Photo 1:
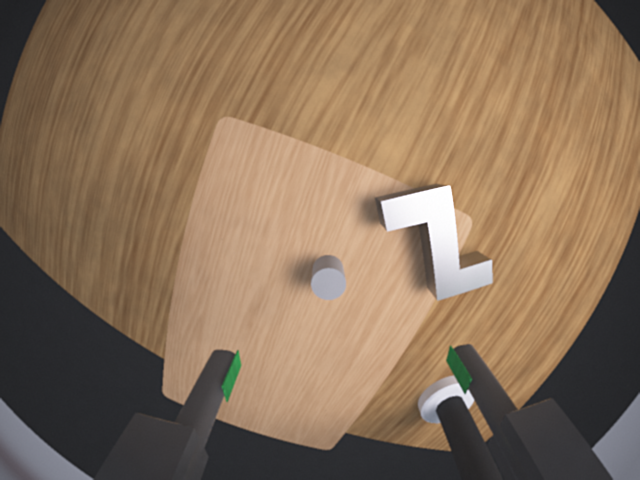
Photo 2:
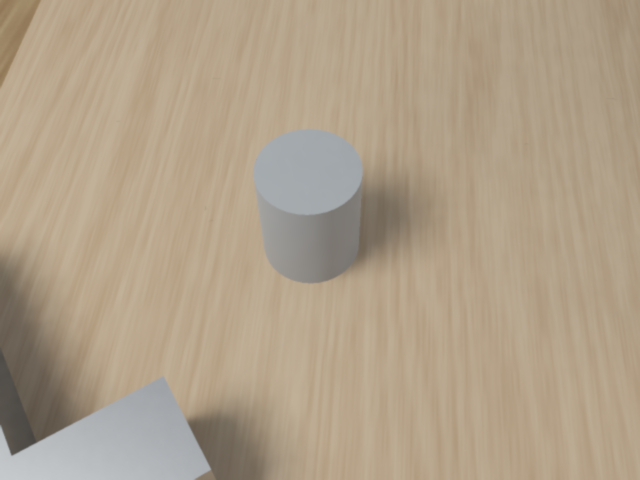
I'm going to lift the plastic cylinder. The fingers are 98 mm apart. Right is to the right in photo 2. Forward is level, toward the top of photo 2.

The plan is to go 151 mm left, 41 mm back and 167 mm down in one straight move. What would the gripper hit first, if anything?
The Z-shaped steel part
